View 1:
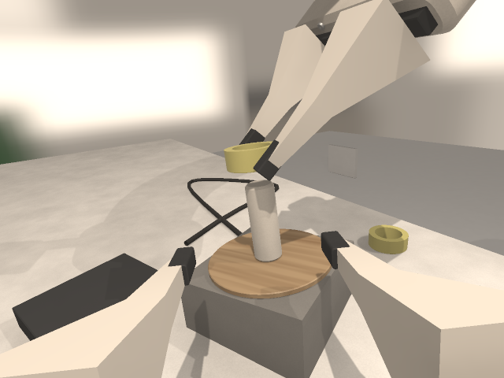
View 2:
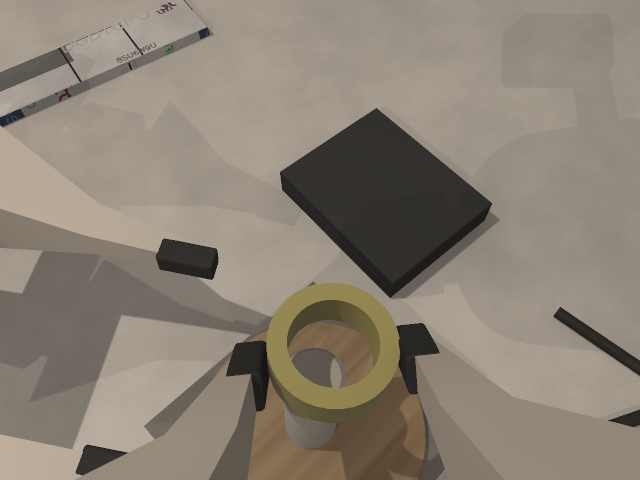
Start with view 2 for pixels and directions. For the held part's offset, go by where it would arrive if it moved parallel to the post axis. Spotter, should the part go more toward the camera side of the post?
Yes
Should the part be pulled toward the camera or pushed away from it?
pulled
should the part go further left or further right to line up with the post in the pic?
further left
